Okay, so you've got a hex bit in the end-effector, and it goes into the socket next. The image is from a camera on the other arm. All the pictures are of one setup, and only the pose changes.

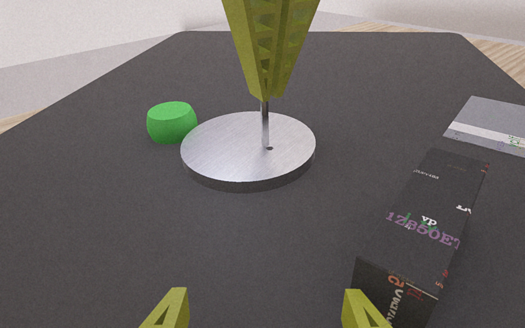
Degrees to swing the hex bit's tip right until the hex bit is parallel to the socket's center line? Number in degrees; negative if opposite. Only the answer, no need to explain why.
0.7
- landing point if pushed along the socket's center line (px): x=265, y=146
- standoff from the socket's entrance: 1.0 mm

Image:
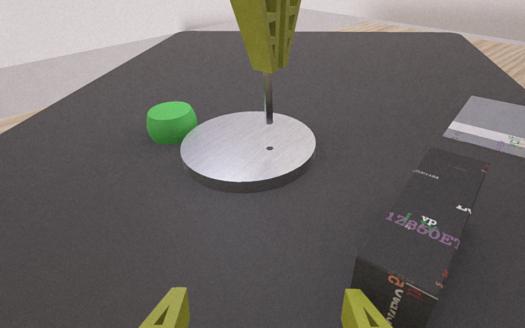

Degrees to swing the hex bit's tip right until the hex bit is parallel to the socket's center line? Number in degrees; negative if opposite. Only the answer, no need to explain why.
0.0
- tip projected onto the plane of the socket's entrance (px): x=269, y=148
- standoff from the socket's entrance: 18.2 mm

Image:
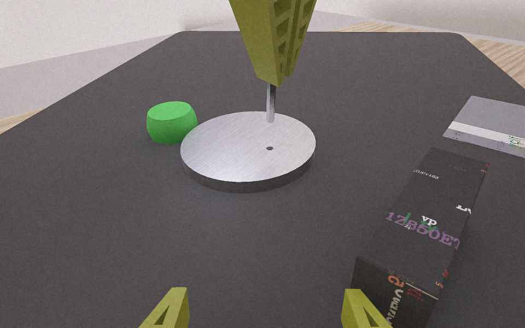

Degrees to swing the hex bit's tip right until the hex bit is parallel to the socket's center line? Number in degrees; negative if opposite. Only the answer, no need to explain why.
2.7
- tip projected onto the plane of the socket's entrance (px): x=271, y=150
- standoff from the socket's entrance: 21.0 mm

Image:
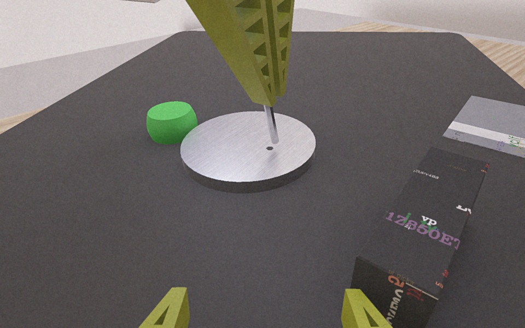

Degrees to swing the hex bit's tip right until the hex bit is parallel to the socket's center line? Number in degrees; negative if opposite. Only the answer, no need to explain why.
-7.8
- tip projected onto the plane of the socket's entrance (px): x=275, y=147
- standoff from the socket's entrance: 4.3 mm

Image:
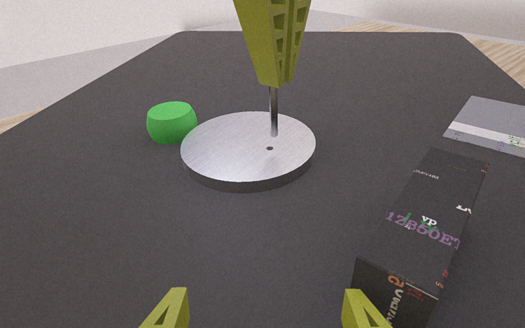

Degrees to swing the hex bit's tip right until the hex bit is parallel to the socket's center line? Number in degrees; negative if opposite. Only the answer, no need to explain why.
0.4
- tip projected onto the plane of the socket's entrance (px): x=274, y=150
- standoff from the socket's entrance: 10.6 mm

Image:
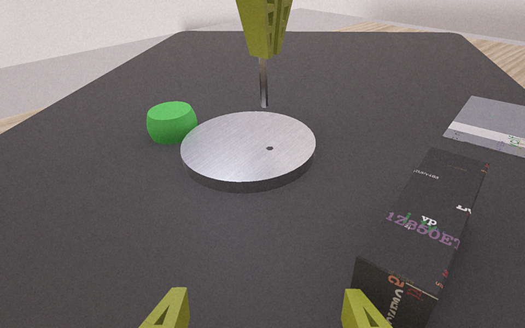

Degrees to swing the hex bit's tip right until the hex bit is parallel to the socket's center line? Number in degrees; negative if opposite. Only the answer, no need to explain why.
0.0
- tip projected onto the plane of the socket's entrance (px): x=265, y=131
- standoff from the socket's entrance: 19.3 mm

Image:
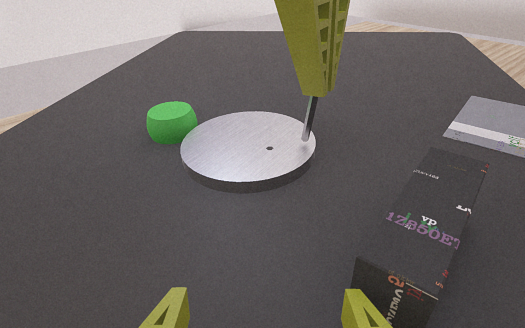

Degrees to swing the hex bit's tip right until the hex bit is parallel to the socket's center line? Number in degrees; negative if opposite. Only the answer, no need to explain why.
8.3
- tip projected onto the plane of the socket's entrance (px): x=304, y=143
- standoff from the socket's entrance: 2.8 mm

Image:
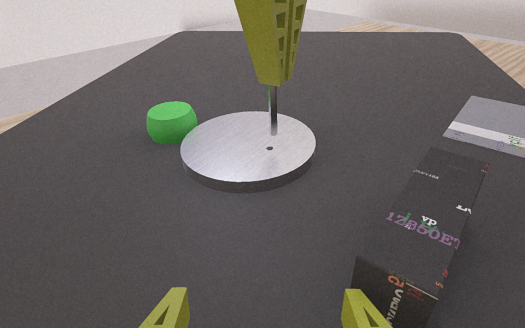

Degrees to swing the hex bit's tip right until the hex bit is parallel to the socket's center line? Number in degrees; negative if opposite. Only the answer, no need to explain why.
0.0
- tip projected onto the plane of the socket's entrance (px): x=273, y=149
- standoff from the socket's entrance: 11.4 mm
